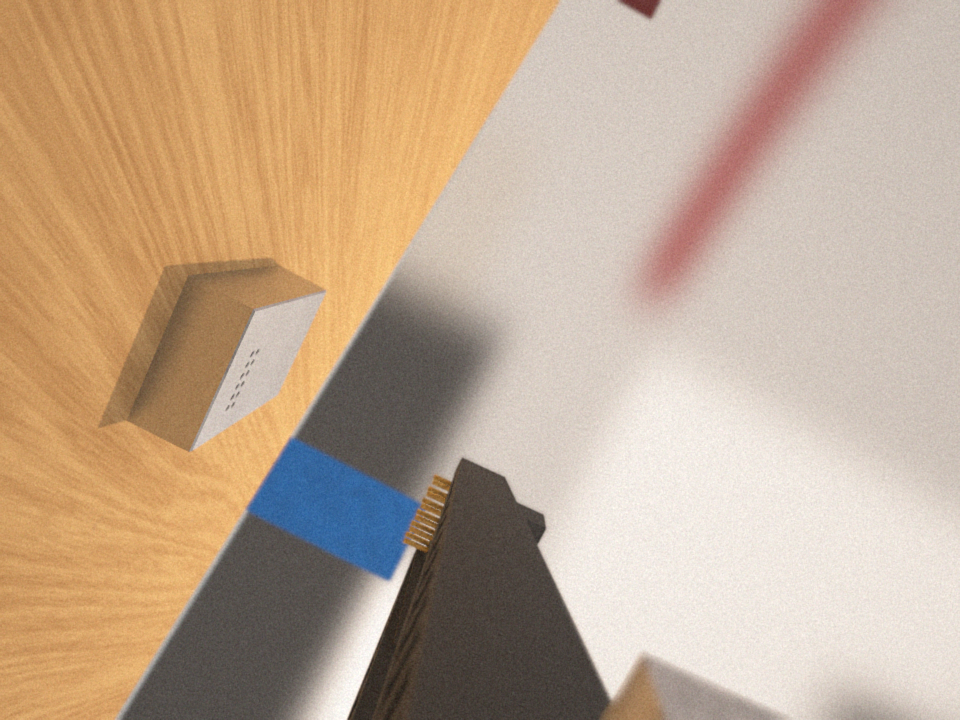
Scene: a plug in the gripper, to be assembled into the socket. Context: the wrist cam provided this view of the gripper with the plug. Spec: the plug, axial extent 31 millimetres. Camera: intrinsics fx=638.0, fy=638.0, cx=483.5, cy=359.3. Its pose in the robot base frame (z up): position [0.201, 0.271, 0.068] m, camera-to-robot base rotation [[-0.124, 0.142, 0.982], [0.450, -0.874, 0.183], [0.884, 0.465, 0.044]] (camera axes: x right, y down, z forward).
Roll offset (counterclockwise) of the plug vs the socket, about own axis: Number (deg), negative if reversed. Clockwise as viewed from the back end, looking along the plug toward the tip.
0
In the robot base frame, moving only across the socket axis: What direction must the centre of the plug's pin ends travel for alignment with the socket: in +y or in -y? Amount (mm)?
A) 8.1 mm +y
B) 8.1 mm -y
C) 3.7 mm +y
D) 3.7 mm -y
A
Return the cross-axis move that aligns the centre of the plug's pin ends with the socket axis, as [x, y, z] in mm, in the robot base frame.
[17.9, 8.1, 0.0]
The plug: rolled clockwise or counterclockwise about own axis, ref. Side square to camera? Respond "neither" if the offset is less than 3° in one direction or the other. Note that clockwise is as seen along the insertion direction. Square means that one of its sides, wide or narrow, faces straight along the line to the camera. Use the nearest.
counterclockwise
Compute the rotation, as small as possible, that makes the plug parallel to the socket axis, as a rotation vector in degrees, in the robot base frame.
[3, -1, 0]
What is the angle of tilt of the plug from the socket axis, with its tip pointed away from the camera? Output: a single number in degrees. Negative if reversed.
-1
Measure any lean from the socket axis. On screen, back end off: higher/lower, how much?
Higher, 3°
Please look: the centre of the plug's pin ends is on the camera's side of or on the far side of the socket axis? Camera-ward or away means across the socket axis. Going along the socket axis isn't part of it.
camera's side
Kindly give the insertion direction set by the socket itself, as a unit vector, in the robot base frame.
[0.00, 0.00, -1.00]
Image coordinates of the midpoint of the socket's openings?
(242, 379)
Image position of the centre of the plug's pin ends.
(418, 508)
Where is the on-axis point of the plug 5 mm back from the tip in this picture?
(436, 516)
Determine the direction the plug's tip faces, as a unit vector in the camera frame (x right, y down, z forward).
[-0.90, -0.43, -0.06]
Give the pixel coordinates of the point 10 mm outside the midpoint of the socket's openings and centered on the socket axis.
(274, 396)
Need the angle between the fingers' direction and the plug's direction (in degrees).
90°
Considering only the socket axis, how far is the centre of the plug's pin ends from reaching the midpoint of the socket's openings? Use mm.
59.5 mm
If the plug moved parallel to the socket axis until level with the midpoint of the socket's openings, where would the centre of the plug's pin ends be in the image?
(208, 400)
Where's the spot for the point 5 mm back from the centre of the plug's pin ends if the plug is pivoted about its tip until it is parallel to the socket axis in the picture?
(436, 516)
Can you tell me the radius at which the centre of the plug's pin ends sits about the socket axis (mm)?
19.7 mm
